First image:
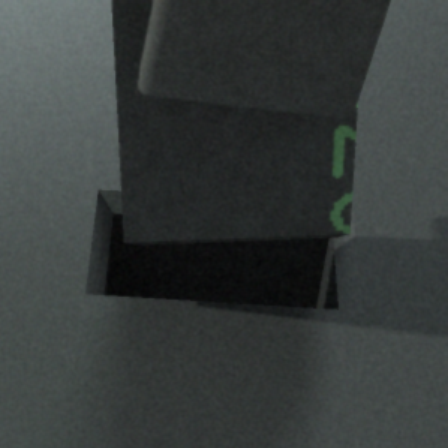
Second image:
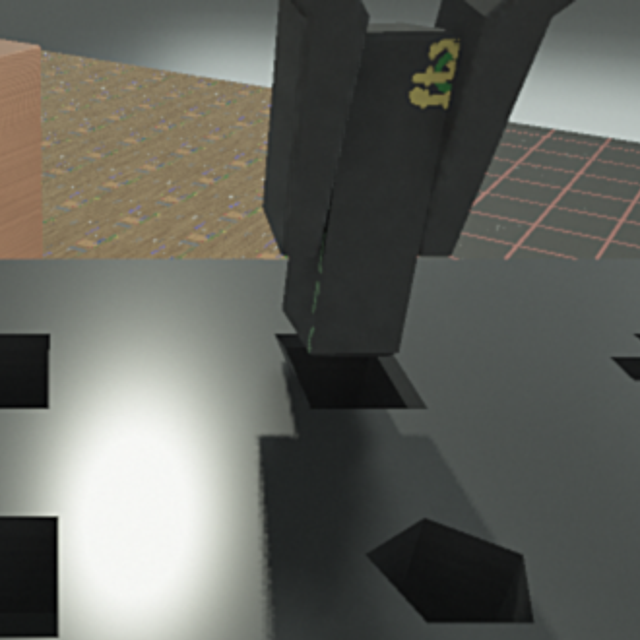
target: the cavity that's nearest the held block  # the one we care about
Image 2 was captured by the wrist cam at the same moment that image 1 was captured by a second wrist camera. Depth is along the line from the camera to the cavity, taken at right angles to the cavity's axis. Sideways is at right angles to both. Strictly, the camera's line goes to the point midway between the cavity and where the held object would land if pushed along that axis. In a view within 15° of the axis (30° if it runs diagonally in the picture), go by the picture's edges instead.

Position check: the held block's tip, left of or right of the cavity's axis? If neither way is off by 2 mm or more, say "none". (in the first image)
none
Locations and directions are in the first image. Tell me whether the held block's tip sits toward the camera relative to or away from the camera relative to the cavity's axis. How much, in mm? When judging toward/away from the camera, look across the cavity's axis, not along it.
toward, 2.2 mm
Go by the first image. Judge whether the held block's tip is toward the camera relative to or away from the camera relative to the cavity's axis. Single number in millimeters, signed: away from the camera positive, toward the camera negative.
-2.2
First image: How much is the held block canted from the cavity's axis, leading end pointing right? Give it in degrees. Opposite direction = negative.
6
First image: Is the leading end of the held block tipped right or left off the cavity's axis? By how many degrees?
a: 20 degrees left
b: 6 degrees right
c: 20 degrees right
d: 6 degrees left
b
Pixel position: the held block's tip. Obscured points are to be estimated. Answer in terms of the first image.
[234, 207]
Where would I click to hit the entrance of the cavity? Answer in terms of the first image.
[222, 246]
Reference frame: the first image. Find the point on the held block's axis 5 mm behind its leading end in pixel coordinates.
[234, 144]
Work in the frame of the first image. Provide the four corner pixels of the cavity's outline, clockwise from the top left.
[114, 199], [334, 209], [342, 299], [104, 285]
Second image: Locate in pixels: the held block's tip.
[335, 335]
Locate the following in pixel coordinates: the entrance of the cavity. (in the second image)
[345, 368]
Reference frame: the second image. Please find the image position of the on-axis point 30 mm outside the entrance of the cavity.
[402, 117]
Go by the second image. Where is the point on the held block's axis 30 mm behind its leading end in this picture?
[378, 63]
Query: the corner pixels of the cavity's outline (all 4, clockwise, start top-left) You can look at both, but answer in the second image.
[285, 338], [373, 338], [413, 403], [314, 403]
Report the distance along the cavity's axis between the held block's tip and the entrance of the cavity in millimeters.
4.7 mm
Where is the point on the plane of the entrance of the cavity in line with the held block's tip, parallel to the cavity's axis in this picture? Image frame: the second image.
[328, 370]
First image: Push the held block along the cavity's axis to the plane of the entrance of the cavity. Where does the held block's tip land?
[226, 263]
